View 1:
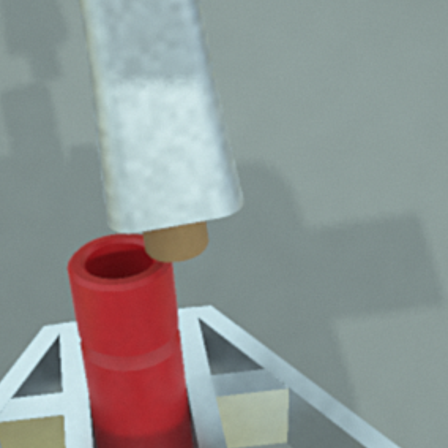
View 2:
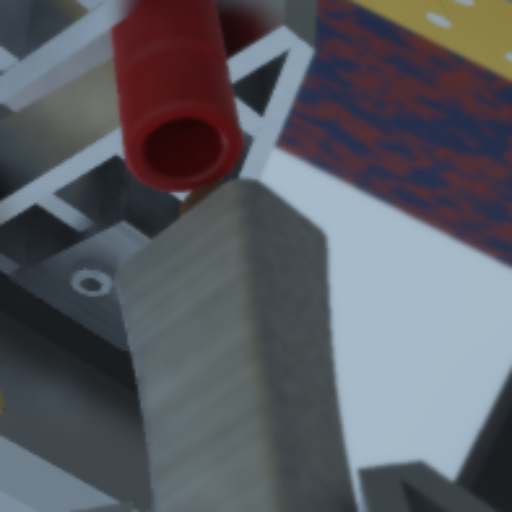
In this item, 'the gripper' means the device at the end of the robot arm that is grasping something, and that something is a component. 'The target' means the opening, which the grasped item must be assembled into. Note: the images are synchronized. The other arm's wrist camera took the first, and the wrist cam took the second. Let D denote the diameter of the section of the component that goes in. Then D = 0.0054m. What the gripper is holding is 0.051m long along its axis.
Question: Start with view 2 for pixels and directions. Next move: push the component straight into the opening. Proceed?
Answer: Not yet. Swing the component's rear end 3 degrees away from the viewer, pivoting on its tip. Move the component 1.5 mm to the left and 5.2 mm toward the viewer. Then slide it straight in.
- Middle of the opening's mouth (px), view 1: (118, 257)
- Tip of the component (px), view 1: (177, 245)
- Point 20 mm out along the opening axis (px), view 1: (88, 43)
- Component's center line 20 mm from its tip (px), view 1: (139, 23)
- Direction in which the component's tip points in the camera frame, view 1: [0.21, 0.90, 0.38]
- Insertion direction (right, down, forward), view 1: [0.16, 0.91, 0.39]
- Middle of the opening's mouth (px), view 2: (183, 150)
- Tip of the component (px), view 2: (213, 209)
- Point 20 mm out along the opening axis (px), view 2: (212, 340)
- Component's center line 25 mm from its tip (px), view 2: (245, 451)
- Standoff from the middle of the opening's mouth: 1.5 mm
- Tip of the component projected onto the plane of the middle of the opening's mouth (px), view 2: (210, 196)
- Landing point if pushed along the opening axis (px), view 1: (178, 261)
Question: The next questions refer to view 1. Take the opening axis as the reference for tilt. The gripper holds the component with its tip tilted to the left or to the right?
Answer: The tip is tilted to the right.
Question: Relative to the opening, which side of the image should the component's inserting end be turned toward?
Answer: Left
